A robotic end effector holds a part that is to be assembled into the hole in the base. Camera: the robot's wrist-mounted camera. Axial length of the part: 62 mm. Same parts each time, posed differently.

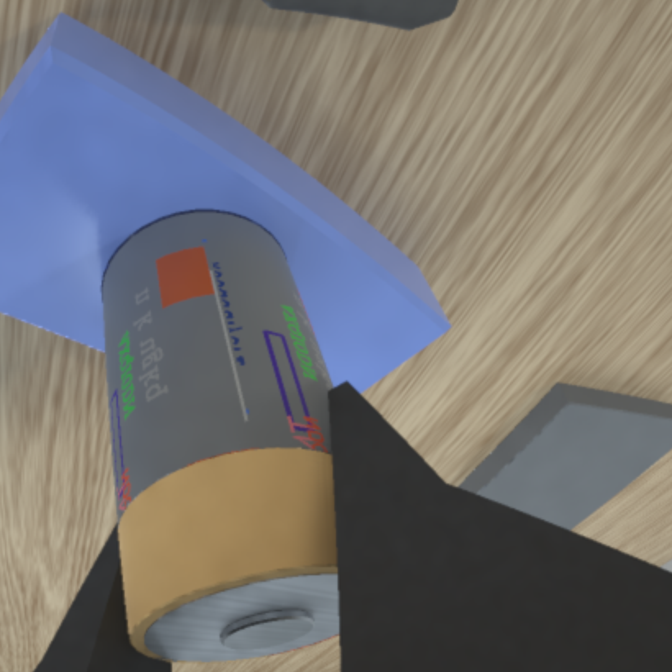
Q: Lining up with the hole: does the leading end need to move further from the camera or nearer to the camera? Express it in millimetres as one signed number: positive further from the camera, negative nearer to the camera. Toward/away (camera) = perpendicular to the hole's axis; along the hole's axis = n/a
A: 0.0

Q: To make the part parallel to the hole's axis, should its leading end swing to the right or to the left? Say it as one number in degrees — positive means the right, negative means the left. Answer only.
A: 0.2
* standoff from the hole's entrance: 0.2 mm

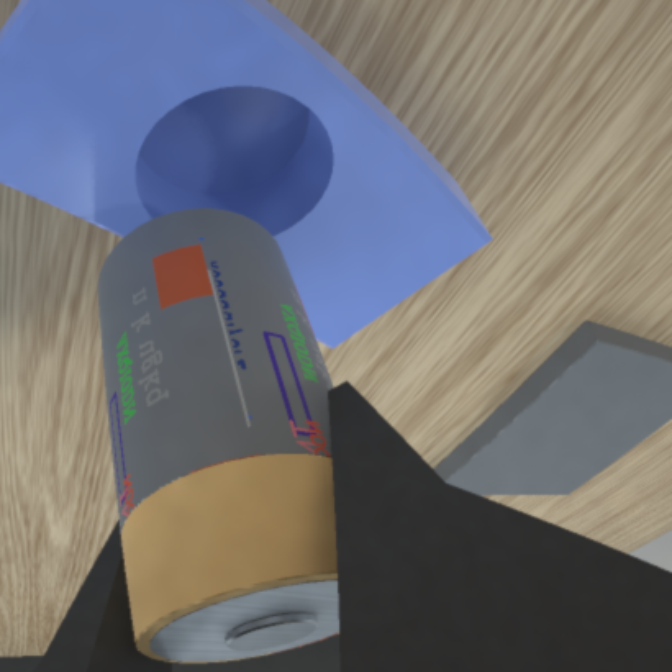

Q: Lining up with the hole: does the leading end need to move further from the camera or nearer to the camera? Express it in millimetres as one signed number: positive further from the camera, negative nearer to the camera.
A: -15.0

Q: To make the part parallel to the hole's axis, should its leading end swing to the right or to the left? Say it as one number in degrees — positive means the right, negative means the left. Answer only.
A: 2.8
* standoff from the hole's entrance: 9.6 mm

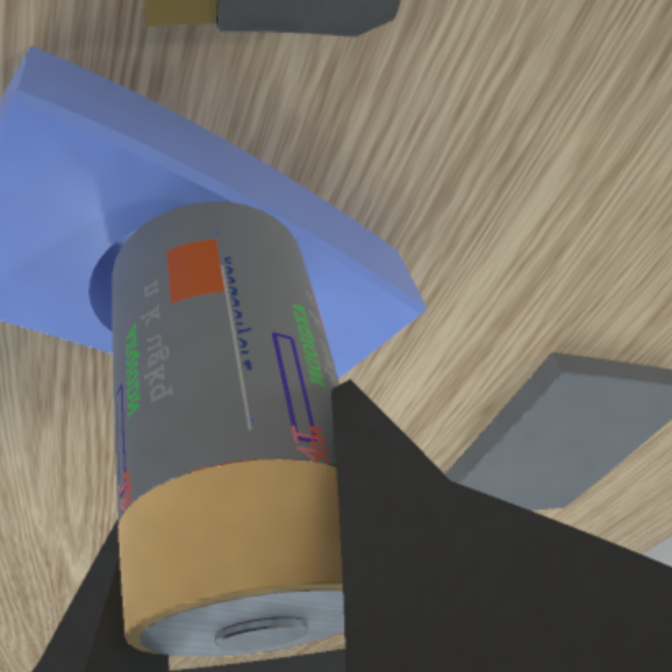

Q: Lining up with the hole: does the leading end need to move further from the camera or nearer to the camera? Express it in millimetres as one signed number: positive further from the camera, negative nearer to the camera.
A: 8.8

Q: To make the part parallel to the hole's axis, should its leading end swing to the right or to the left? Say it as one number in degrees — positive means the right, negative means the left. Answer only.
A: -2.5
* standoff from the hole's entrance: 7.8 mm

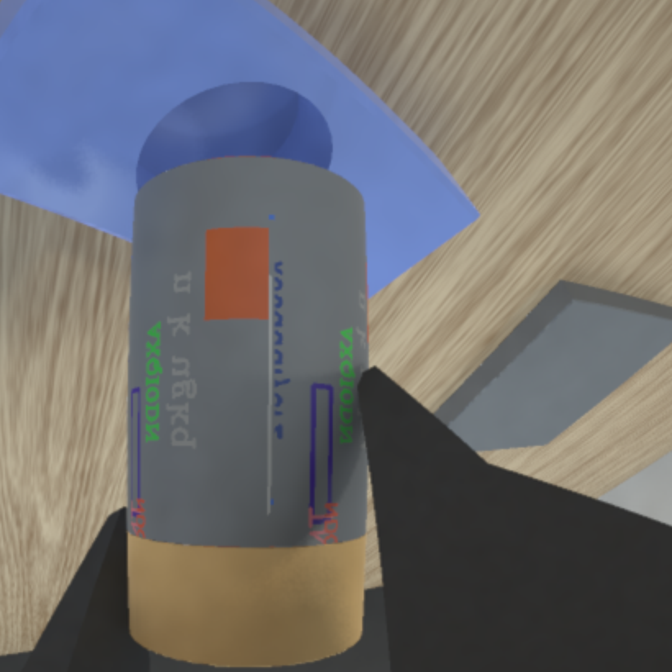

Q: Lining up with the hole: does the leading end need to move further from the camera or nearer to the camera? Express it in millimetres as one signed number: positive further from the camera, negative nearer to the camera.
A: 4.1

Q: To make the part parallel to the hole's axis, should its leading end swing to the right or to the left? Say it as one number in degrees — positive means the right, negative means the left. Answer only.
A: -21.8
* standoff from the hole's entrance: 14.6 mm

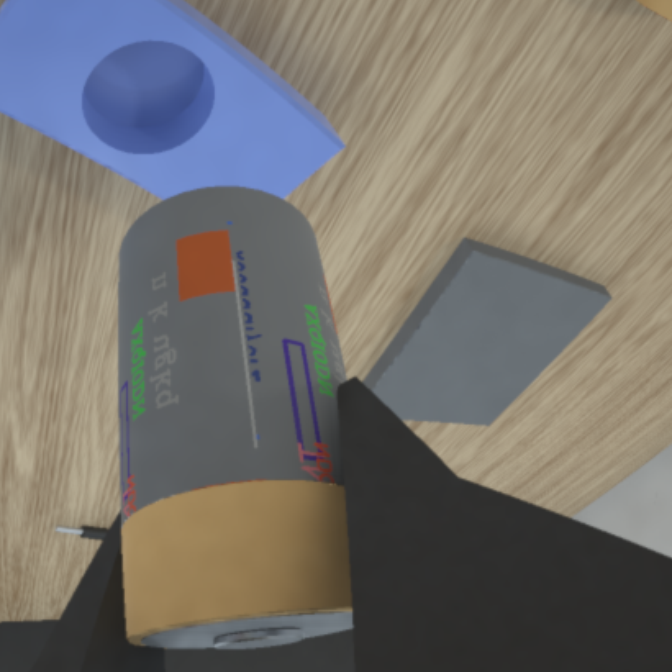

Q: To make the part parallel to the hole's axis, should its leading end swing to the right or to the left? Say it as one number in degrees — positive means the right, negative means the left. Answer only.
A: -6.8
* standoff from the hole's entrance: 69.3 mm

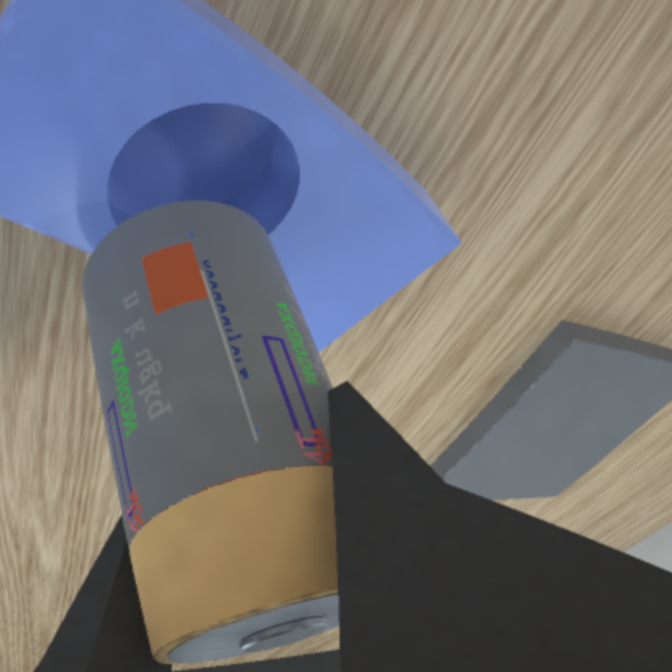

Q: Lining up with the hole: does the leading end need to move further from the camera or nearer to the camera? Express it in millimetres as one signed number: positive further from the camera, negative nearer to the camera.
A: -9.2

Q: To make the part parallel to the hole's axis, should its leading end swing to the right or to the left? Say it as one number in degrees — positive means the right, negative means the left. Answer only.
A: 2.9
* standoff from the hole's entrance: 10.4 mm

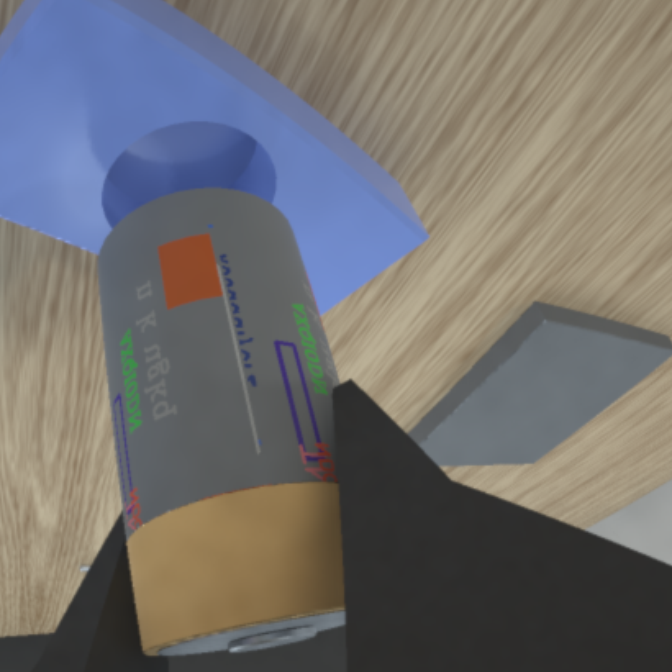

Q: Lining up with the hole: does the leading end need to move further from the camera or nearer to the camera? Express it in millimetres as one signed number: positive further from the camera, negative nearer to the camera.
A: 1.9

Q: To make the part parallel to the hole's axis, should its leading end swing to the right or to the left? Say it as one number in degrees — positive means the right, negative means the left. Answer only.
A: -1.0
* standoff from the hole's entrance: 20.0 mm

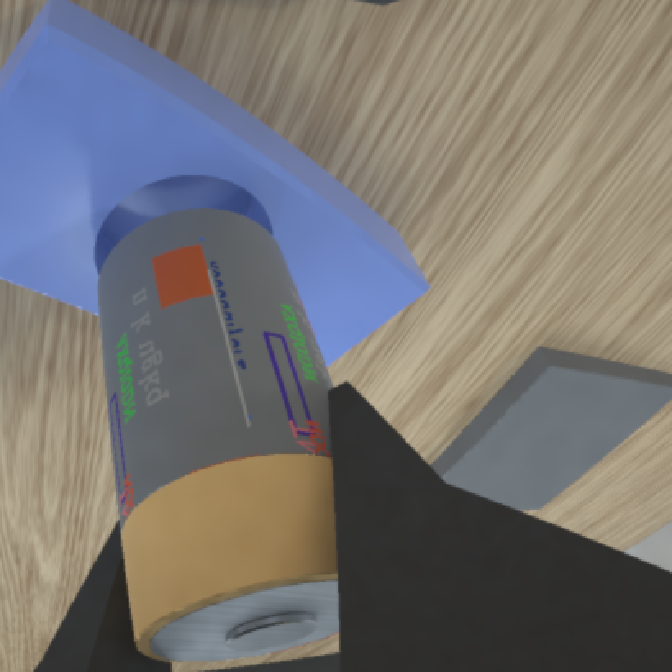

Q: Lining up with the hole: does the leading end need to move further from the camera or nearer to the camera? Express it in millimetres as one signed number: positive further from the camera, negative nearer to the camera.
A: 0.0

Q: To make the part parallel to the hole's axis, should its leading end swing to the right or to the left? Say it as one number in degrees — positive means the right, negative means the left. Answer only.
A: 0.0
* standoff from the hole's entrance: 9.8 mm
